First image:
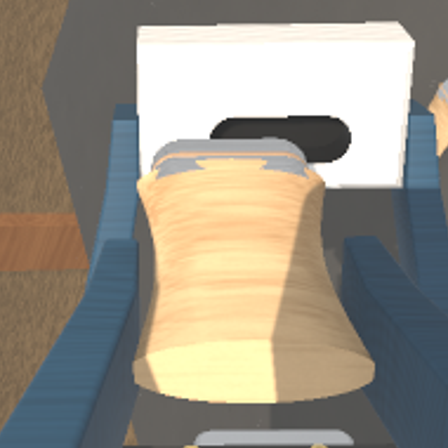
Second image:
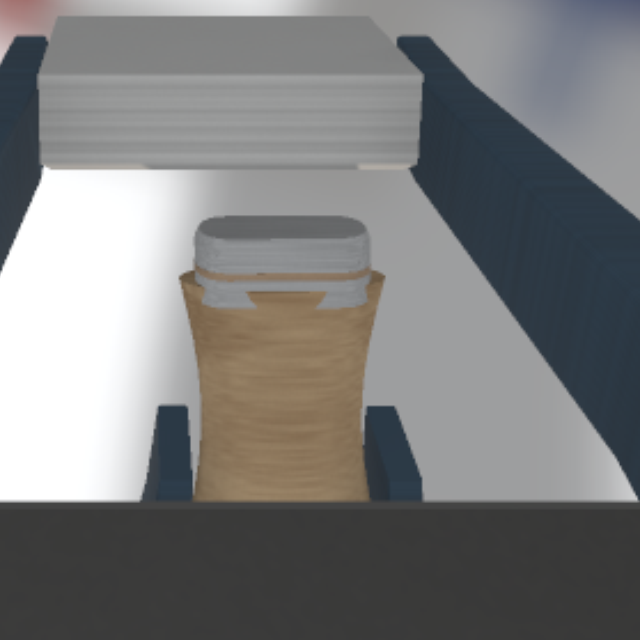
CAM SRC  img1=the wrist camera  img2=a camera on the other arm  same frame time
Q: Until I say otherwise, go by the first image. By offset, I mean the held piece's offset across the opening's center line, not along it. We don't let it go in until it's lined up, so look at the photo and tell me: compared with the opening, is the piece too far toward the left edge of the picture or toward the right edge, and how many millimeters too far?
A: Toward the left edge, 11 mm
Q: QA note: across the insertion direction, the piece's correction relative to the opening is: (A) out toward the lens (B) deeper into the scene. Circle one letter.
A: B
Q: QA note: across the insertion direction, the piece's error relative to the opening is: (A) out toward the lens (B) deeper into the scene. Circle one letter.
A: A
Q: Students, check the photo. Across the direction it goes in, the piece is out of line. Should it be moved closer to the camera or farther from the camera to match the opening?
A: Farther
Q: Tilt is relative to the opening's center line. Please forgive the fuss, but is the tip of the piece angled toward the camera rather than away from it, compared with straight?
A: Yes
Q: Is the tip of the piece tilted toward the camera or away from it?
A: toward
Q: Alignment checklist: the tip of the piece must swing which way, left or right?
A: left
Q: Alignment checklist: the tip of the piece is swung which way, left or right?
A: right
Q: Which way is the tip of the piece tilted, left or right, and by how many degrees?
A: Right, 2 degrees
